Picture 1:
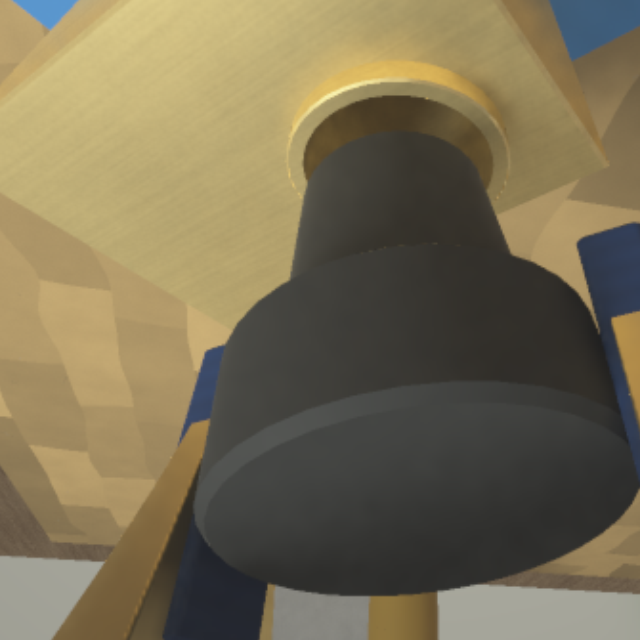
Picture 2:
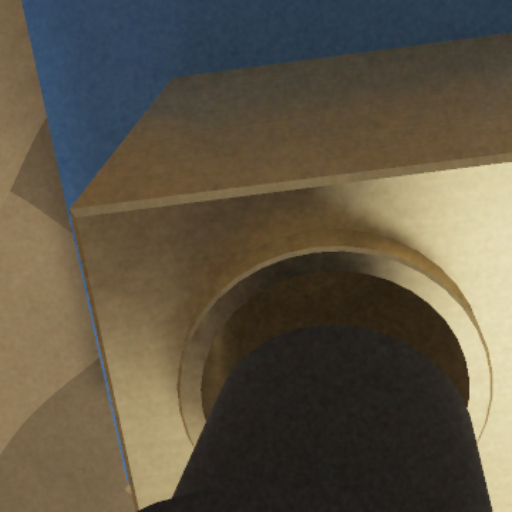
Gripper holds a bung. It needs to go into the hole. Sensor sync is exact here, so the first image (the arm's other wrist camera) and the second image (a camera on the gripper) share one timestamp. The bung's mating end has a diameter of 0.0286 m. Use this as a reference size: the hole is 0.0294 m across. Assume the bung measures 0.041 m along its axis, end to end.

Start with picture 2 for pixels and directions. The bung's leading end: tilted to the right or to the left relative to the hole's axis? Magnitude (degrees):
Right, 7°

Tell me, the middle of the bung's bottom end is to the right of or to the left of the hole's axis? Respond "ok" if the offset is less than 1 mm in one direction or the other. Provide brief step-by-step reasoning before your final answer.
Leading end at [341, 440], hole at [335, 394]
Gap along the axis ≈ 7.0 mm
Pushed straight in, it lands at [337, 396]
Its miss has a component of 2.2 px to the right
Scale that way ≈ 9.13 px/mm
Offset = 2.2 / 9.13 = 0.2 mm
Final answer: ok
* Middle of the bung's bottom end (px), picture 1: [394, 204]
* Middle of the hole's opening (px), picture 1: [398, 171]
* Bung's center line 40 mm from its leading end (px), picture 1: [426, 504]
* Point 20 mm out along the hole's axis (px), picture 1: [394, 279]
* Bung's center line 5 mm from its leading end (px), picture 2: [337, 479]
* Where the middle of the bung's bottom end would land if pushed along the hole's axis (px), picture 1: [396, 170]

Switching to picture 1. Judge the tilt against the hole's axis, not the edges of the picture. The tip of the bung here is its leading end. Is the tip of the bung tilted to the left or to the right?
The tip is tilted to the left.

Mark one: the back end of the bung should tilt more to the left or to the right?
left
